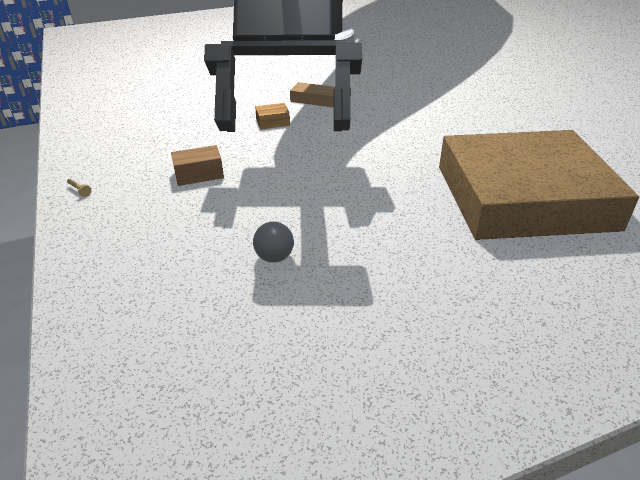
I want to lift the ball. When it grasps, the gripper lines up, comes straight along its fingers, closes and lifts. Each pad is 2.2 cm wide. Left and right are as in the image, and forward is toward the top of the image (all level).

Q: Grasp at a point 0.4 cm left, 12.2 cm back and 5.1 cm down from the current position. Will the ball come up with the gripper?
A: Yes
